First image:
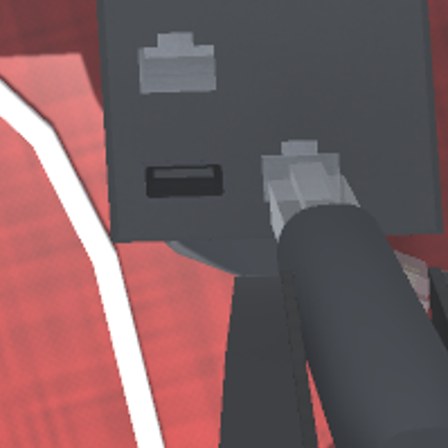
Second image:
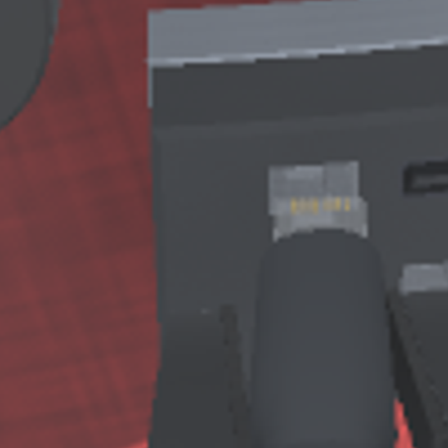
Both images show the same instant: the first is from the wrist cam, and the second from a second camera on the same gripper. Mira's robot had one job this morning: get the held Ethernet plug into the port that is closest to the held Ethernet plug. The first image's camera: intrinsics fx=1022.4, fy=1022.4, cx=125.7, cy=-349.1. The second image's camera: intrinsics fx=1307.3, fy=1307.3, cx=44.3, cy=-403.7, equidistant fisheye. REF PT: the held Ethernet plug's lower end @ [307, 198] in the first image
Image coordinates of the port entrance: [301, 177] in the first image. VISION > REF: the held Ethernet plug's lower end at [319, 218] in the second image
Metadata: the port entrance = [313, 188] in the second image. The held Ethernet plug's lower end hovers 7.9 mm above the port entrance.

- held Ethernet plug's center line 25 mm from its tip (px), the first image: [349, 296]
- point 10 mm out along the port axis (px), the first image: [308, 210]
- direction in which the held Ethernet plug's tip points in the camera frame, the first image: [-0.04, 0.03, 1.00]
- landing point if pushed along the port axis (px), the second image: [313, 192]
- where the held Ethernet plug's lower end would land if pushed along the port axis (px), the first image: [301, 173]

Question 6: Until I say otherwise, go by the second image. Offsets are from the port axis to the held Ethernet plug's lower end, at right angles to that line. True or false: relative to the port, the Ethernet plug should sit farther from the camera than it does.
False

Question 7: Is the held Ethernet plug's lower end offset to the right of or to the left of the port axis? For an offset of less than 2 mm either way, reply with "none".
none

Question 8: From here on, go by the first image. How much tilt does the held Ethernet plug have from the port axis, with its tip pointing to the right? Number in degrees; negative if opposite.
-6
